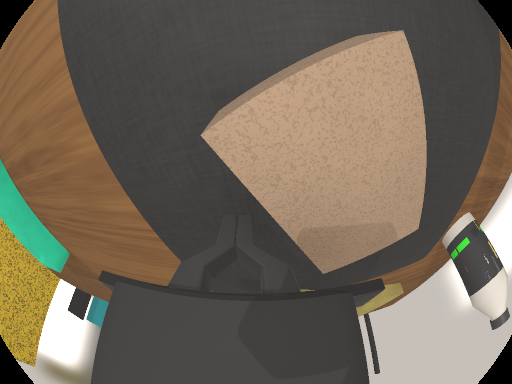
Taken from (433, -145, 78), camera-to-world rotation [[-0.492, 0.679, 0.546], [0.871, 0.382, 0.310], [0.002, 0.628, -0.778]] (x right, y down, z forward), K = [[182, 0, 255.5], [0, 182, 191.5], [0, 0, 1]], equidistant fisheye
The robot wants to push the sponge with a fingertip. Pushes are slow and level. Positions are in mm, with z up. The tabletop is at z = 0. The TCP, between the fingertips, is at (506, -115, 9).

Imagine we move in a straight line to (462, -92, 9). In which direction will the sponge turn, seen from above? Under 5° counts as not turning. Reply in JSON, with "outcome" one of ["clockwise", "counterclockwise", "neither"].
{"outcome": "neither"}

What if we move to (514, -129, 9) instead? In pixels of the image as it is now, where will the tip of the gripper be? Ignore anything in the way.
(211, 223)
